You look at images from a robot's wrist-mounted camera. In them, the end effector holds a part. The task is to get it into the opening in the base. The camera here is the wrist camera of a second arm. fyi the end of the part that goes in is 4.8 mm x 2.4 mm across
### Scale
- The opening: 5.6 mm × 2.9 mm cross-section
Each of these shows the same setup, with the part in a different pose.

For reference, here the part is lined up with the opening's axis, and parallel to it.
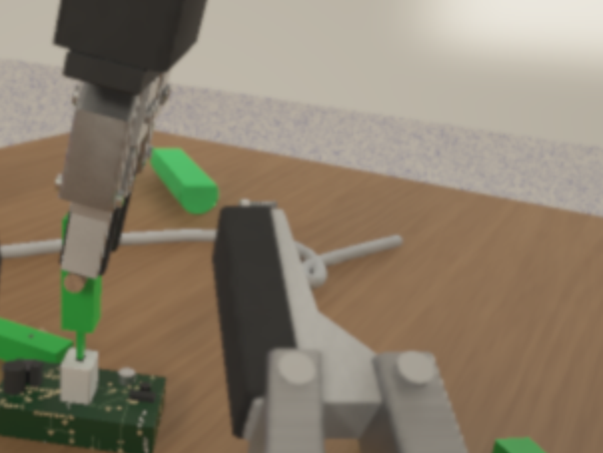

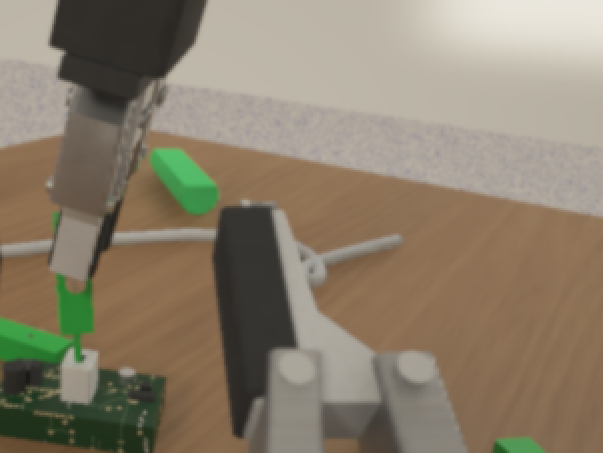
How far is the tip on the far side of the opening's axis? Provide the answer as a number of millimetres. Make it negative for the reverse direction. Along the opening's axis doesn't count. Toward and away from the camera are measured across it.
-3.2
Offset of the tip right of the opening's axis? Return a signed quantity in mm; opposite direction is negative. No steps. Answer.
-0.7
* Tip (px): [78, 360]
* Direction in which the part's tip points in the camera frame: [0.02, 0.94, 0.33]

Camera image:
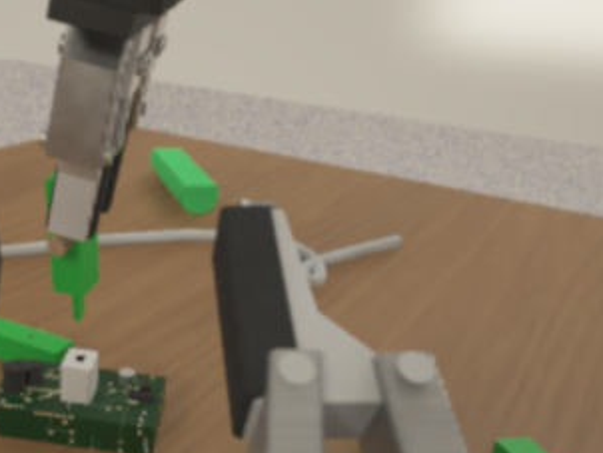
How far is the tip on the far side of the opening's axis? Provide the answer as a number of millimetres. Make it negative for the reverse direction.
-1.6
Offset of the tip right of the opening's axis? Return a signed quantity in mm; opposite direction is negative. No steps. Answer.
-0.8
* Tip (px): [78, 318]
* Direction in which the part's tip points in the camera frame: [0.02, 0.89, 0.46]

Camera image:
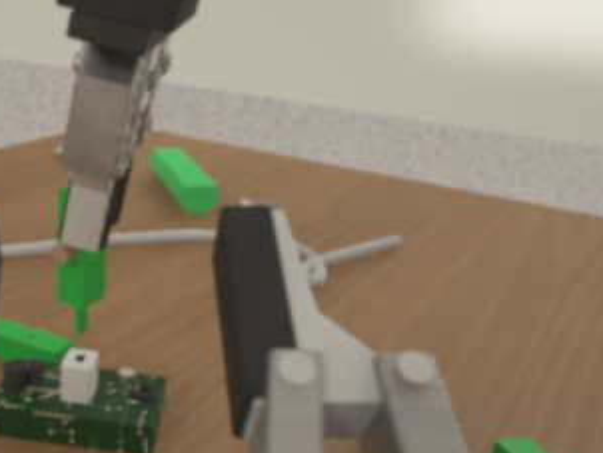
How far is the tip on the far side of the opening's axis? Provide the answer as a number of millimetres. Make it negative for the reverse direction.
0.0
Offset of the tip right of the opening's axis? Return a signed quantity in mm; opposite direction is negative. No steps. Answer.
-0.2
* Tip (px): [80, 332]
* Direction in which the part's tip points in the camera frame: [-0.05, 0.93, 0.36]

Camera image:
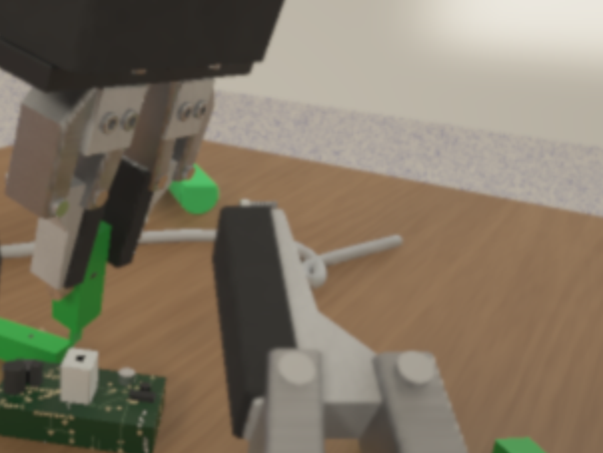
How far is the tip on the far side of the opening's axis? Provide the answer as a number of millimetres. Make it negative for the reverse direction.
1.9
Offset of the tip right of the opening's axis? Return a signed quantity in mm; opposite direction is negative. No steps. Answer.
-2.0
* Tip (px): [74, 340]
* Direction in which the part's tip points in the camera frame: [-0.10, 0.74, 0.66]
